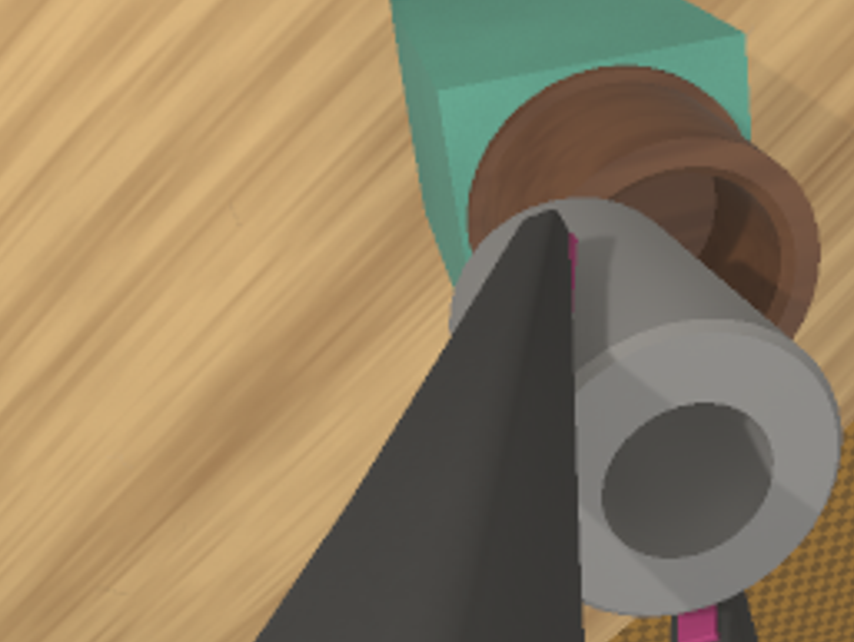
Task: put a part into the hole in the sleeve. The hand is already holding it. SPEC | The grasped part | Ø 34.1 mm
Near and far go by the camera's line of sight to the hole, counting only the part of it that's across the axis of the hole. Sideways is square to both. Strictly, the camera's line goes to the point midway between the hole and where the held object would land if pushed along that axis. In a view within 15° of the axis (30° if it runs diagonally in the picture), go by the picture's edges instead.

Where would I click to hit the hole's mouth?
[678, 289]
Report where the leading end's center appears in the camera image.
[574, 318]
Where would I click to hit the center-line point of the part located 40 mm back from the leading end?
[671, 458]
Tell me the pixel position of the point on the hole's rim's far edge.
[729, 365]
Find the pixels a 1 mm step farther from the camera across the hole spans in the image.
5.7
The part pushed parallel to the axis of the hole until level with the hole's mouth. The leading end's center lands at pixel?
[566, 305]
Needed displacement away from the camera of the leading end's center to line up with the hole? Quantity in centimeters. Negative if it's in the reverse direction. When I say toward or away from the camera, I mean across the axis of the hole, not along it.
0.9
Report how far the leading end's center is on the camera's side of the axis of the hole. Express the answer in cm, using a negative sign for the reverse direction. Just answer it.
0.9
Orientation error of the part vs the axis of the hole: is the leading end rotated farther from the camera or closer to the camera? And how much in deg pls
farther, 7°
